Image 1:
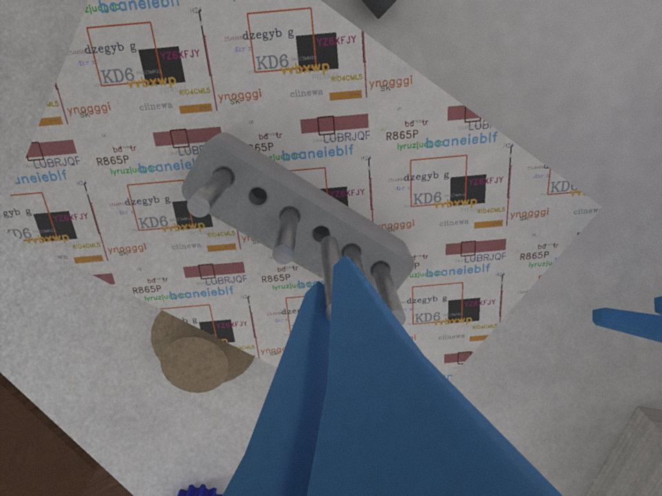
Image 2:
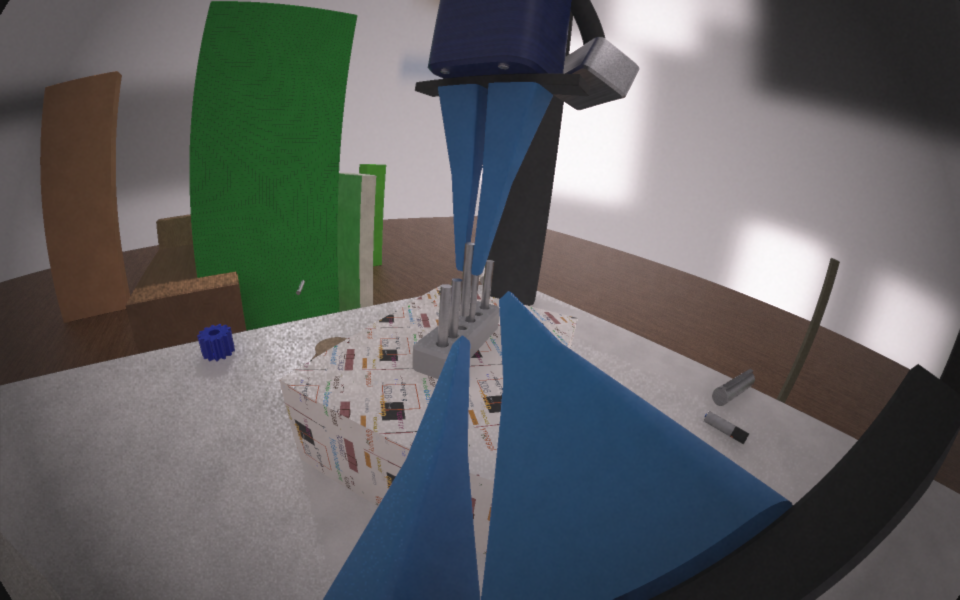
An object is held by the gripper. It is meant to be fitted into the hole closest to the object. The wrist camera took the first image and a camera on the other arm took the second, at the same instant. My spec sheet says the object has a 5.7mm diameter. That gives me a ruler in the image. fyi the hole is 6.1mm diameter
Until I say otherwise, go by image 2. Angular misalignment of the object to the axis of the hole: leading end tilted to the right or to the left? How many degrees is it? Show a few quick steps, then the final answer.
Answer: Leading end at x=464, y=314
30 mm back along its center line: x=468, y=265
If it were straight, that would be at x=469, y=264
The difference has a component of 0.7 px to the left
At about 1.82 px/mm, that's 0.7 / 1.82 = 0.4 mm
Its rear end leans asin(0.4 / 30) = 1° that way, so its leading end points to the right
So: Right, 1 degree

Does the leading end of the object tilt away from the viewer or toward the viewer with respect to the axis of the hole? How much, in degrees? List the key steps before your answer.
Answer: Leading end at x=464, y=314
30 mm back along its center line: x=468, y=265
If it were straight, that would be at x=469, y=264
The difference has a component of 0.3 px toward the viewer
At about 0.5 px/mm, that's 0.3 / 0.5 = 0.6 mm
Its rear end leans asin(0.6 / 30) = 1° that way, so its leading end points away from the viewer
So: Away, 1 degree

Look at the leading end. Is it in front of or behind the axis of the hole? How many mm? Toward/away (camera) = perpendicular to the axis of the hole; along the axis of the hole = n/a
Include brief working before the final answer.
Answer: Image 2: leading end at x=464, y=314, hole at x=461, y=327
Image 1: leading end at x=329, y=243, hole at x=321, y=234
Let g be the gap along the axis, d the offset away from image 2's camera, and s the offset to the right in image 2
s ≈ 0.8 mm
In image 2 it looks 7.6 mm out along the axis: 0.9 g + 0.44 d = 7.6
In image 1 it looks 2.5 mm across the axis (right is positive): -0.98 d + 0.2 s = 2.5
Solving: g = 9.6 mm, d = -2.4 mm
So: In front, 2.4 mm
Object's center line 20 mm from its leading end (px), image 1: x=332, y=271
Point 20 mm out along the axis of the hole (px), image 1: x=321, y=257
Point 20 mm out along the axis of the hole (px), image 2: x=464, y=296
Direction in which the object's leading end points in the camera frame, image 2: [-0.10, 0.92, 0.38]
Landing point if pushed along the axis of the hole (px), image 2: x=462, y=329
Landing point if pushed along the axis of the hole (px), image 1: x=328, y=233
